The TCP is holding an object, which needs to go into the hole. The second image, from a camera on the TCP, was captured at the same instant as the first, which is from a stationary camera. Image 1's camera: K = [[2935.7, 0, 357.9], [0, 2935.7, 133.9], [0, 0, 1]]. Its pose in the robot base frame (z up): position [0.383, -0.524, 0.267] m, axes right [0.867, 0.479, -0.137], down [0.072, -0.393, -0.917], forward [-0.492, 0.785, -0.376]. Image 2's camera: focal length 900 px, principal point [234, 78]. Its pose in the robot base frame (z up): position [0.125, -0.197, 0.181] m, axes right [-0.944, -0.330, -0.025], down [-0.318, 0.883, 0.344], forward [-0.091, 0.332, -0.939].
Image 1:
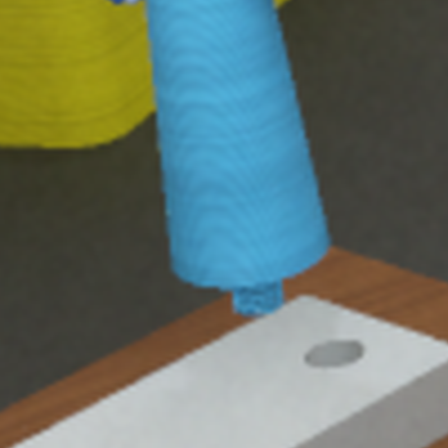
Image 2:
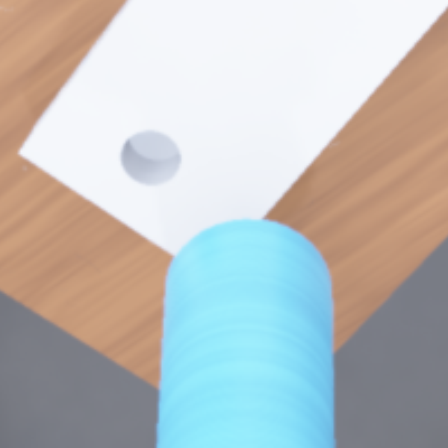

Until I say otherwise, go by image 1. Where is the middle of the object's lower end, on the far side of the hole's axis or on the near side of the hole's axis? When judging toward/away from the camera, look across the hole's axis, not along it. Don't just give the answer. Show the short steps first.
Image 1: leading end at [259, 305], hole at [334, 353]
Image 2: leading end at [249, 259], hole at [150, 158]
Let g be the gap along the axis, d the offset away from image 1's camera, and s the offset to the right in image 1
s ≈ -12.3 mm
In image 1 it looks 11.2 mm out along the axis: 0.9 g + 0.44 d + 0.01 s = 11.2
In image 2 it looks 13.9 mm out along the axis: 0.44 g + 0.78 d + 0.45 s = 13.9
Solving: g = 0.6 mm, d = 24.6 mm
So: Far side
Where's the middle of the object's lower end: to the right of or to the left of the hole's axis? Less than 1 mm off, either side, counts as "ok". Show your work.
Leading end at [259, 305], hole at [334, 353]
Gap along the axis ≈ 0.3 mm
Pushed straight in, it lands at [259, 307]
Its miss has a component of 66.6 px left
Scale that way ≈ 5.4 px/mm
Offset = 66.6 / 5.4 = 12.3 mm
So: Left
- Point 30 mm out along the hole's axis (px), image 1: [311, 203]
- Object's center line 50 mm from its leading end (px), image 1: [218, 60]
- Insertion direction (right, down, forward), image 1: [0.14, 0.92, 0.38]
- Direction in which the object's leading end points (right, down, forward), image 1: [0.14, 0.92, 0.38]
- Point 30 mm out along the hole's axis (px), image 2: [128, 242]
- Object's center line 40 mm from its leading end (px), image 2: [246, 401]
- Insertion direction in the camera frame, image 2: [0.03, -0.34, 0.94]
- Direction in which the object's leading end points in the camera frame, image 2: [0.03, -0.34, 0.94]
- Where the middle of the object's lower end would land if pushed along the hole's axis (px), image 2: [249, 258]
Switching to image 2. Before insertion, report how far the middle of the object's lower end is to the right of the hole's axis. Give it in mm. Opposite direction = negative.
20.7
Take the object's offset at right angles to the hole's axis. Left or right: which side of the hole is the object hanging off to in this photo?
right
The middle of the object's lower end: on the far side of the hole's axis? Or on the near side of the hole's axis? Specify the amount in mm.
Far side, 18.5 mm
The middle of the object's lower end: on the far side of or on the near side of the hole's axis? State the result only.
Far side
